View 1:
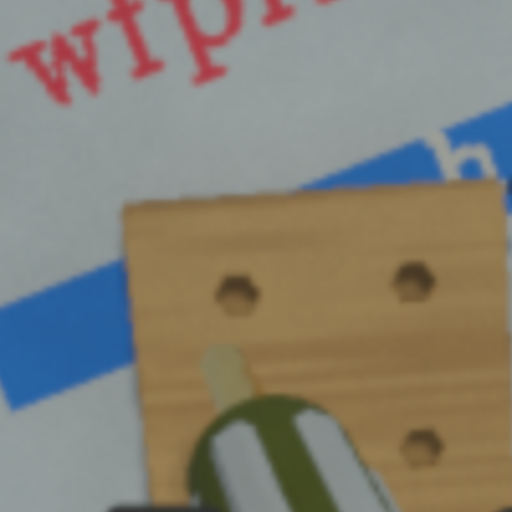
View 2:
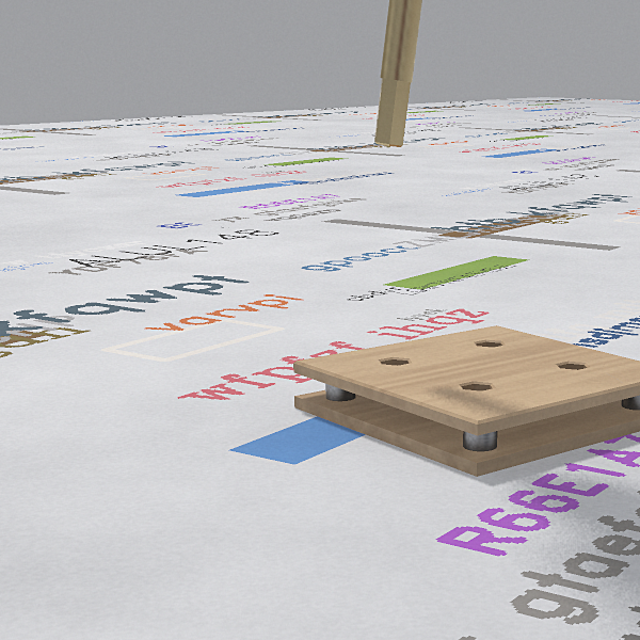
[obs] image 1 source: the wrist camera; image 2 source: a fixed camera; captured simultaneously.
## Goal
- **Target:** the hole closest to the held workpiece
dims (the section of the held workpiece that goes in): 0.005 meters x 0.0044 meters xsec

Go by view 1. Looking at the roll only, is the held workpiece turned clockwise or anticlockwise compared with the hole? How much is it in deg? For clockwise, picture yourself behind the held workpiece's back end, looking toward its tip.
Clockwise, 4°
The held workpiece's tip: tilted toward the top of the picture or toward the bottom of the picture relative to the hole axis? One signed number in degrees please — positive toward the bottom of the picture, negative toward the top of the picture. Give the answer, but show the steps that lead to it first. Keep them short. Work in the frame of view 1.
Tip at [223, 362]
30 mm back along its center line: [260, 447]
If it were straight, that would be at [218, 434]
The difference has a component of 14.3 px toward the bottom of the picture
At about 10.61 px/mm, that's 14.3 / 10.61 = 1.3 mm
Its back end leans asin(1.3 / 30) = 2° that way, so its tip points toward the top of the picture
Answer: -2
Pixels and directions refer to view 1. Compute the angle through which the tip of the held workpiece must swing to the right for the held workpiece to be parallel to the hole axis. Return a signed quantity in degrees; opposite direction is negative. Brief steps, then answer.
Tip at [223, 362]
30 mm back along its center line: [260, 447]
If it were straight, that would be at [218, 434]
The difference has a component of 41.4 px to the right
At about 10.94 px/mm, that's 41.4 / 10.94 = 3.8 mm
Its back end leans asin(3.8 / 30) = 7° that way, so its tip points to the left
Answer: 7
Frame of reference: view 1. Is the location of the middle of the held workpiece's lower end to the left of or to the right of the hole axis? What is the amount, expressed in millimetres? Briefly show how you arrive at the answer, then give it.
Tip at [223, 362], hole at [237, 295]
Gap along the axis ≈ 35.1 mm
Pushed straight in, it lands at [227, 297]
Its miss has a component of 10.0 px to the left
Scale that way ≈ 8.4 px/mm
Offset = 10.0 / 8.4 = 1.2 mm
Answer: Left, 1.2 mm
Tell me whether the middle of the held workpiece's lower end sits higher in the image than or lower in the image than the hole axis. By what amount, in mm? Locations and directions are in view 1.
Lower, 0.1 mm
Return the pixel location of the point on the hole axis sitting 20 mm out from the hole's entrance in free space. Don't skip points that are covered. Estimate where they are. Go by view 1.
[235, 330]
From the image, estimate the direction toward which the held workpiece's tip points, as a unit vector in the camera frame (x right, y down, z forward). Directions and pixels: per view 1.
[-0.19, -0.39, 0.90]
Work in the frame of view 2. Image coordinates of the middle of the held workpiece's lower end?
[388, 145]
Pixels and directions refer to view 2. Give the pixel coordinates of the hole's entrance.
[395, 361]
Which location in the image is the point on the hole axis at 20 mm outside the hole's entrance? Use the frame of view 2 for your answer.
[394, 240]
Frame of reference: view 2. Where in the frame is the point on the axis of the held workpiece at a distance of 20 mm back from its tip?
[404, 13]
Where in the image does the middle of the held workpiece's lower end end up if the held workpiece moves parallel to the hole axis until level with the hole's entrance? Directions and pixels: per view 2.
[389, 362]
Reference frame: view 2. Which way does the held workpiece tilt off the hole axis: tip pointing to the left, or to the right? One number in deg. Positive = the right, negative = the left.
-7
